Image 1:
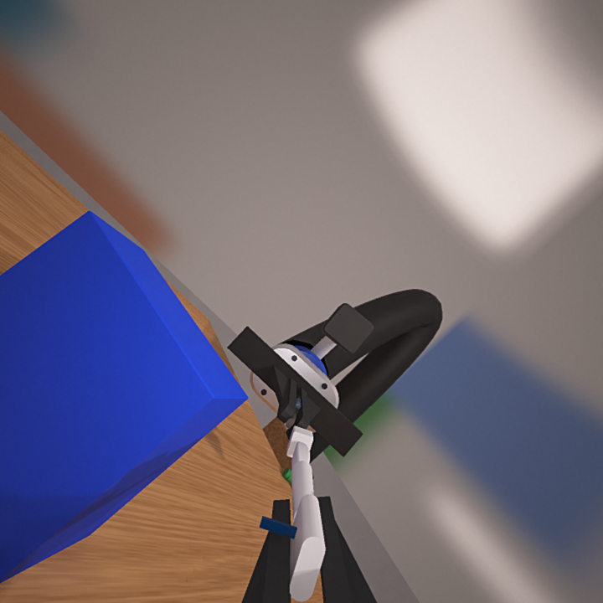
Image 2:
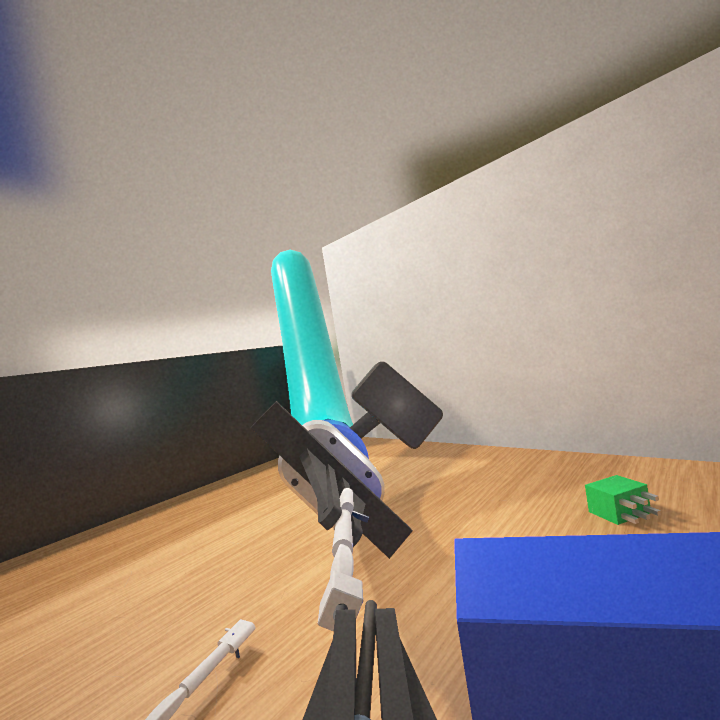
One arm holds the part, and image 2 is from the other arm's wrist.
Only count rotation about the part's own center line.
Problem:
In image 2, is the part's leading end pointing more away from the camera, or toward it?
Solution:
toward

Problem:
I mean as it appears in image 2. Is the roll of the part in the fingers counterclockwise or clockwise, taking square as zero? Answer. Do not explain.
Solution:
counterclockwise
